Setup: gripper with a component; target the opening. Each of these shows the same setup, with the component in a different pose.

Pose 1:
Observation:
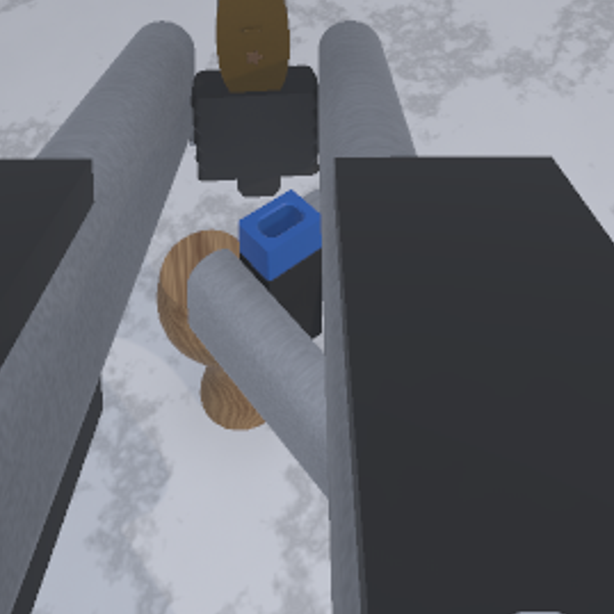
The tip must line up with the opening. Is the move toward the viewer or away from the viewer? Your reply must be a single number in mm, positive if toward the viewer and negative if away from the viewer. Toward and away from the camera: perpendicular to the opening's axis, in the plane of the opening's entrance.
-3.8
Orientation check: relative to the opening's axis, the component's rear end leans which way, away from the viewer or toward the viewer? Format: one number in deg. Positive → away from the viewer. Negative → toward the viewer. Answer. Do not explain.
0
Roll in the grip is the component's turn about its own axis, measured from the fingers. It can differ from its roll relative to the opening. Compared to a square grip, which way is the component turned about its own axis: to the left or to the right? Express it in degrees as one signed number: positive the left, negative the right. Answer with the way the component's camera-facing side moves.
-4
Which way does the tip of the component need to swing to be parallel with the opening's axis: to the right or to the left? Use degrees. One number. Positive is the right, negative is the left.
0
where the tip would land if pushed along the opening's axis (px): [261, 235]

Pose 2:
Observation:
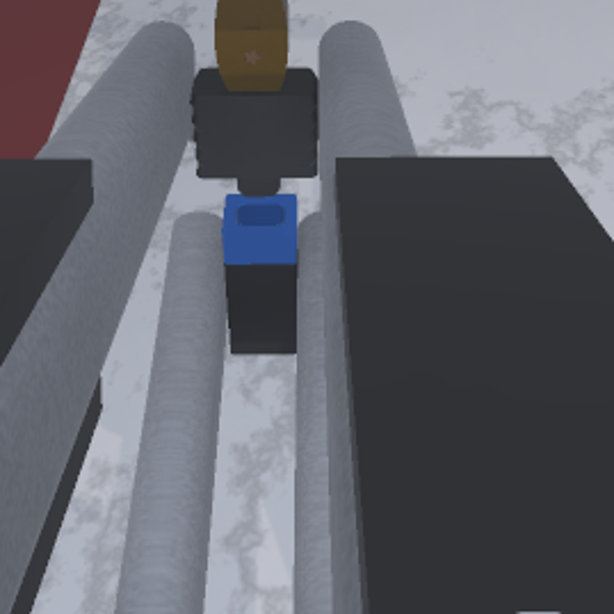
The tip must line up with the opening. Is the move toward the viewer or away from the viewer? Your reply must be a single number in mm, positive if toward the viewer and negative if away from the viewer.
0.0
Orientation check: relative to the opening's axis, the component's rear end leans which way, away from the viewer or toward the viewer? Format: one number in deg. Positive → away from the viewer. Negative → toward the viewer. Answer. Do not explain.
0
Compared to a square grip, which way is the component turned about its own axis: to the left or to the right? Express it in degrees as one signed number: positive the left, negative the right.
0
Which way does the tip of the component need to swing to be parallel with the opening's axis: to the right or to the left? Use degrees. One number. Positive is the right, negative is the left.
0
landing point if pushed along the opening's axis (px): [260, 213]

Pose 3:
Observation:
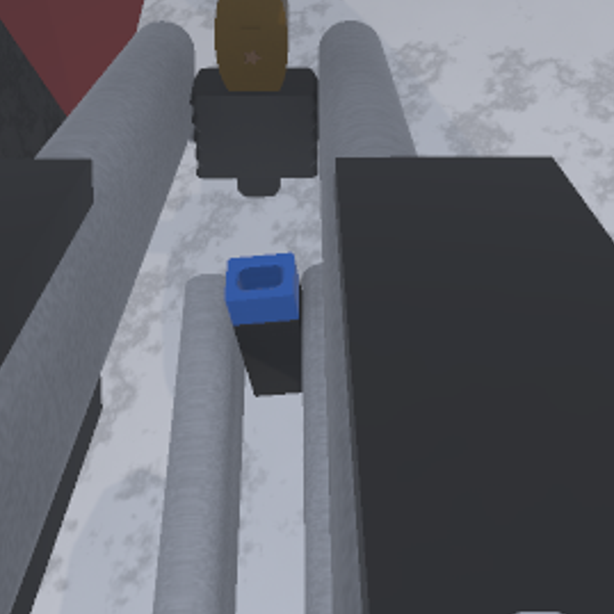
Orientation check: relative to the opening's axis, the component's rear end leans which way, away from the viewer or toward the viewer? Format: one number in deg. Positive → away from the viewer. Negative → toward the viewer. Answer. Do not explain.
+2
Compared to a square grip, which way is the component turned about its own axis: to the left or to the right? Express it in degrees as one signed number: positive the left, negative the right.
0
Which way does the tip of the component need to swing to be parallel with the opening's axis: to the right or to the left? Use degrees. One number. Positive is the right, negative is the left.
+8
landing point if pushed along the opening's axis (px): [279, 274]

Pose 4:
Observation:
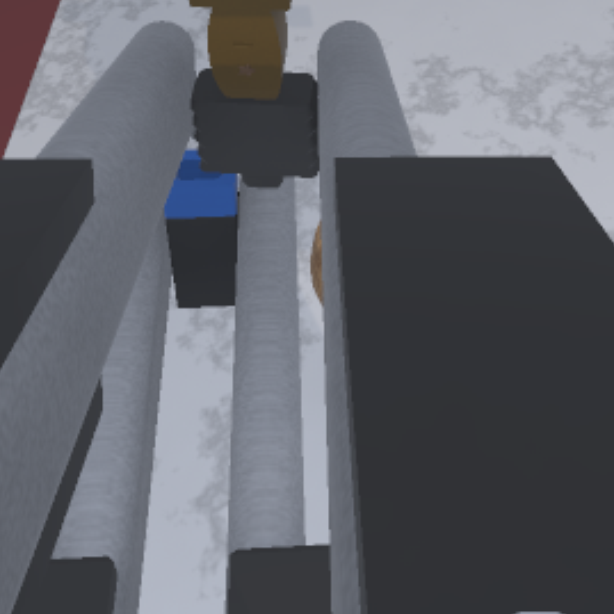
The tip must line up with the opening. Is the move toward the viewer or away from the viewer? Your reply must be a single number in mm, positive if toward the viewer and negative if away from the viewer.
-5.5
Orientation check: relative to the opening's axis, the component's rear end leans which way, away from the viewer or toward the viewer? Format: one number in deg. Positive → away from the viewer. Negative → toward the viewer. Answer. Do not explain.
-6
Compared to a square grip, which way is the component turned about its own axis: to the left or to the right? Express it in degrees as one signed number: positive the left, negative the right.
+6
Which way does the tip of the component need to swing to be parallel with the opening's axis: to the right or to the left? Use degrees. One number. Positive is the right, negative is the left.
-2
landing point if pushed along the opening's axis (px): [263, 182]

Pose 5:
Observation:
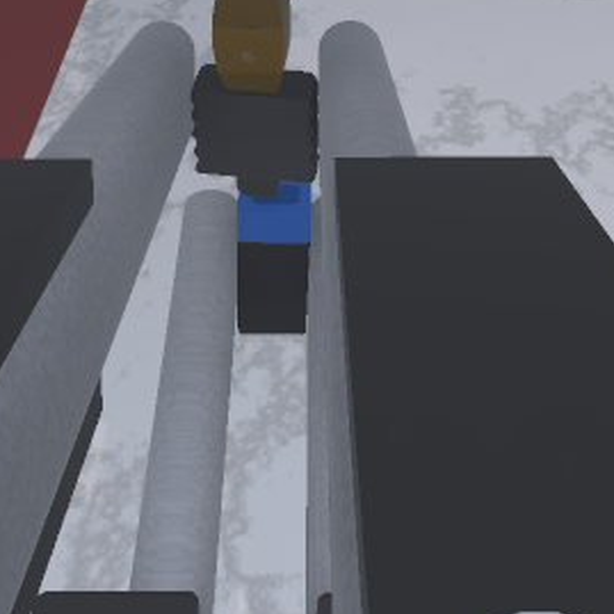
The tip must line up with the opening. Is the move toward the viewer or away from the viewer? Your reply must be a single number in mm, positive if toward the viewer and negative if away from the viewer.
-2.4
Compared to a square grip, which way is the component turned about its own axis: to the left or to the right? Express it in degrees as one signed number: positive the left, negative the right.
+8
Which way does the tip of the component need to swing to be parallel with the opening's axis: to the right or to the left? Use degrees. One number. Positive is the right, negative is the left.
-2
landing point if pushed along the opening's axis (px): [259, 201]

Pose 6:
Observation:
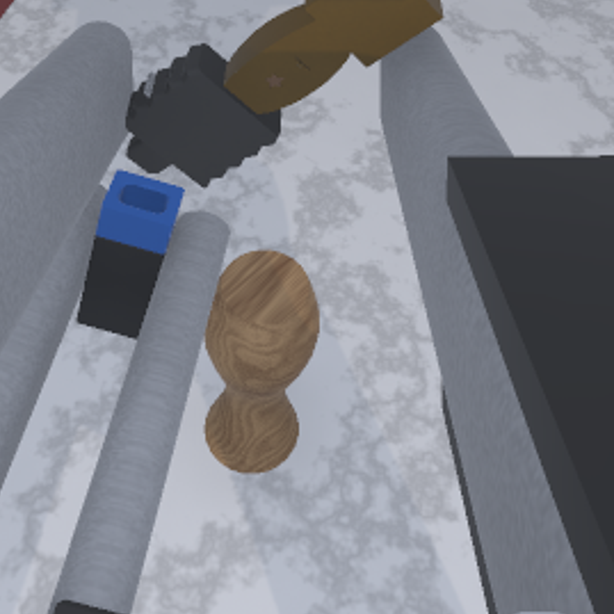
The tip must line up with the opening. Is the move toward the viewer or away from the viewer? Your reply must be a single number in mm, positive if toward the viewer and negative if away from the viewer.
-2.9
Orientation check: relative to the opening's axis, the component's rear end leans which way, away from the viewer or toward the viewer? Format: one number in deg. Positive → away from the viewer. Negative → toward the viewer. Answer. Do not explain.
-1
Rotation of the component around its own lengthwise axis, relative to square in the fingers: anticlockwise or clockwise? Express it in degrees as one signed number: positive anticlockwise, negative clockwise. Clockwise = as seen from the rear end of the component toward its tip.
-1
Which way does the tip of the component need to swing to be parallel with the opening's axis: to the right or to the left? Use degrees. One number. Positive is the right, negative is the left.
+34
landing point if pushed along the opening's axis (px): [128, 205]
